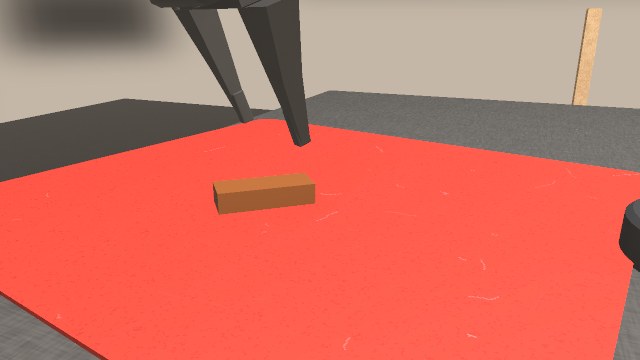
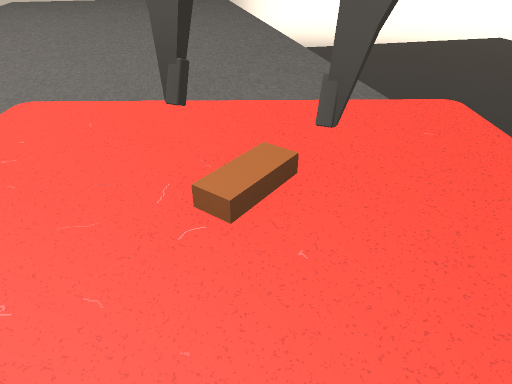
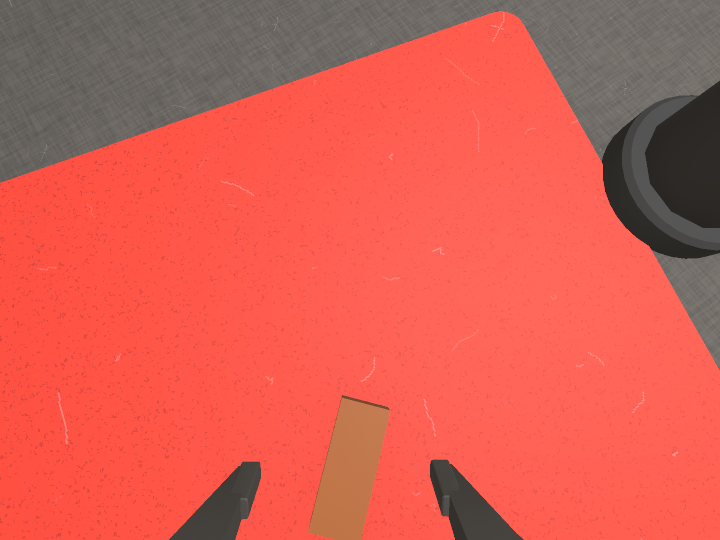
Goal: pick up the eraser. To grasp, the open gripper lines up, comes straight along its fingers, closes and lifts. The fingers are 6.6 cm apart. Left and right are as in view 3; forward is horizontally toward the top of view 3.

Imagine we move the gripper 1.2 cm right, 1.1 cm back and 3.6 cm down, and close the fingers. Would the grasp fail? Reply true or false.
false

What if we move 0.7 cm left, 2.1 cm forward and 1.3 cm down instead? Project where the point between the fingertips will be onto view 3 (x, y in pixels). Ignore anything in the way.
(330, 408)
